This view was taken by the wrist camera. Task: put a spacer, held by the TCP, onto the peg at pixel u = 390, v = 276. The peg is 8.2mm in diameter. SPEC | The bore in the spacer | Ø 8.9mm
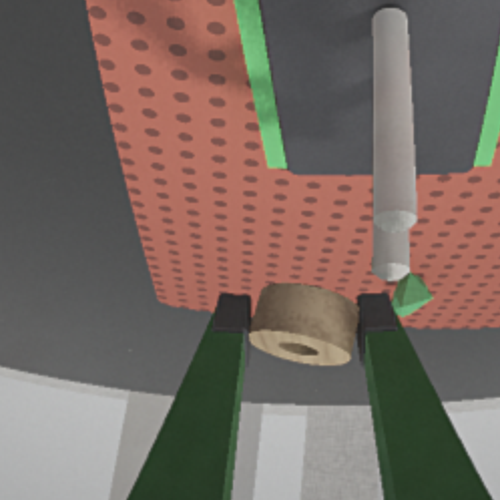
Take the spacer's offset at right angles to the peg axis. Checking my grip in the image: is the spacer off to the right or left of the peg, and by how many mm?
Left, 17 mm
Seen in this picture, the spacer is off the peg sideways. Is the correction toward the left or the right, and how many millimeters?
Toward the right, 17 mm
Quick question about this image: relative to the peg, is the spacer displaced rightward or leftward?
It's displaced leftward.
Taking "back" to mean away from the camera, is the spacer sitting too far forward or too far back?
too far back
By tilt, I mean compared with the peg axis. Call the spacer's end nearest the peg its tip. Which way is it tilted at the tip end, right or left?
right
